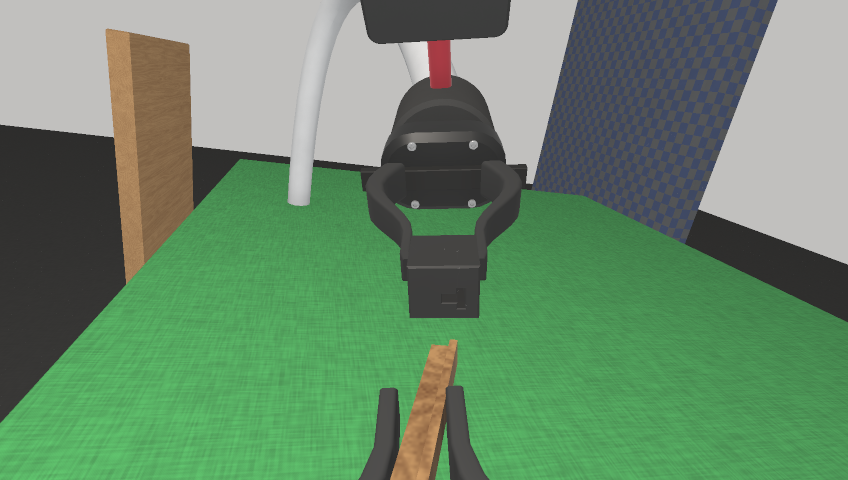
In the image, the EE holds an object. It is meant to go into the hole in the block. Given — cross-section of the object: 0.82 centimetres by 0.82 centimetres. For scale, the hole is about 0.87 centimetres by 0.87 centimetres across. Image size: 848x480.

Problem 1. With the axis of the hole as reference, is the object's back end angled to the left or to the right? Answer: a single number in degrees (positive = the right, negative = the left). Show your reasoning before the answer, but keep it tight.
Tip at [444, 349]
30 mm back along its center line: [427, 417]
If it were straight, that would be at [445, 427]
The difference has a component of 17.2 px to the left
At about 4.03 px/mm, that's 17.2 / 4.03 = 4.3 mm
Its back end leans asin(4.3 / 30) = 8° that way, so its tip points to the right
Answer: -8
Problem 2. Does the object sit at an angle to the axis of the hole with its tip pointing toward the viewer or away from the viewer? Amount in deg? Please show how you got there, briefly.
If it were straight, the object would be seen about 39° from end-on
It's seen about 34° from end-on
Its back end leans 39 - 34 = 5° toward the viewer, so its tip points away from the viewer
Answer: Away, 5°
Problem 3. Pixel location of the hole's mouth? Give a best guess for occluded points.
[453, 298]
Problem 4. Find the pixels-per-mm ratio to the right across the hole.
2.7
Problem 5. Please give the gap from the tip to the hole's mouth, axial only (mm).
29.6 mm
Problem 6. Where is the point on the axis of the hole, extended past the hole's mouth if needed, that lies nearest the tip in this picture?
[455, 349]
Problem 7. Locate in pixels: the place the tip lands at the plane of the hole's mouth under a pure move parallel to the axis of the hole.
[444, 298]
